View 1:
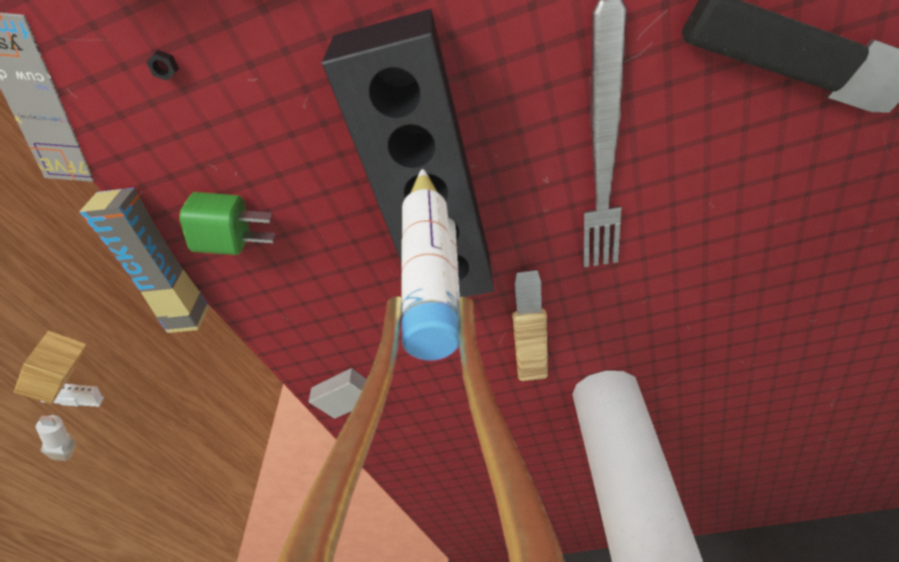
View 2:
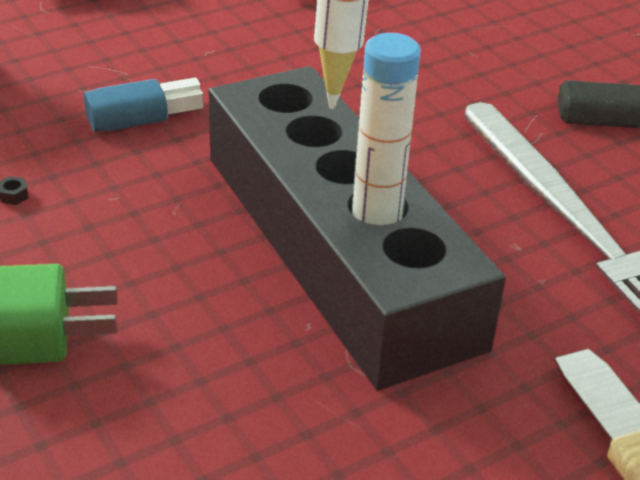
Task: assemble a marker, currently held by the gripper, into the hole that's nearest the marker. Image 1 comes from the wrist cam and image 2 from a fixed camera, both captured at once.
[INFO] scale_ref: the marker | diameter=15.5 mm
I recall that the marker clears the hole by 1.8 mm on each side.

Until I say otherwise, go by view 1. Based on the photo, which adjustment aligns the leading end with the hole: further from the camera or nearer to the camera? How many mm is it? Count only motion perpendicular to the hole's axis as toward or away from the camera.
nearer, 4 mm
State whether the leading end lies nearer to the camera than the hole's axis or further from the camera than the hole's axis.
further
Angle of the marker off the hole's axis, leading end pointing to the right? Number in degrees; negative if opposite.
-2
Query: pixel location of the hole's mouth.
(411, 146)
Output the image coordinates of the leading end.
(422, 171)
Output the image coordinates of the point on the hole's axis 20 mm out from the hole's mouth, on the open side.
(409, 172)
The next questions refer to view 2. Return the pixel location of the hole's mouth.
(314, 131)
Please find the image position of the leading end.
(331, 107)
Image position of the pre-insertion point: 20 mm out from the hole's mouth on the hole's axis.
(316, 80)
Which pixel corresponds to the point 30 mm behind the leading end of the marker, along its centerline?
(340, 26)
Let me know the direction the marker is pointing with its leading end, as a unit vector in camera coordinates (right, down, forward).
[-0.08, 0.77, 0.63]
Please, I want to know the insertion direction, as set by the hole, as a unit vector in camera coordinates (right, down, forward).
[-0.04, 0.77, 0.64]
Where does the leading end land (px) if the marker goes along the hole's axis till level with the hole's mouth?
(330, 137)
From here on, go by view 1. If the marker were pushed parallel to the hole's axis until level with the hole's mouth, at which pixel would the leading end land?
(423, 156)
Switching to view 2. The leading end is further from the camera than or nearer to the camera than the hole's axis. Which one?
nearer
